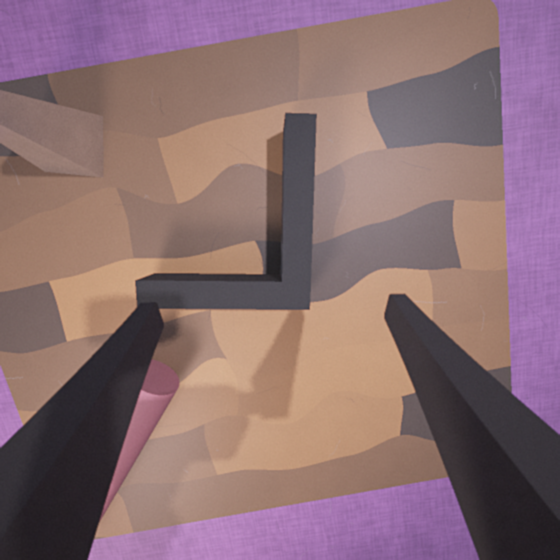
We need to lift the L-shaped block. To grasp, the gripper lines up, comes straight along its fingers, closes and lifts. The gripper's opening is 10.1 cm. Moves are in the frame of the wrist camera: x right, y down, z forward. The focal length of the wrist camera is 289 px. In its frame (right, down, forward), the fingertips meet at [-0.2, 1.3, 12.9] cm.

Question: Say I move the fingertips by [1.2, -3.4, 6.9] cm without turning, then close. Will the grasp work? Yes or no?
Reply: Yes
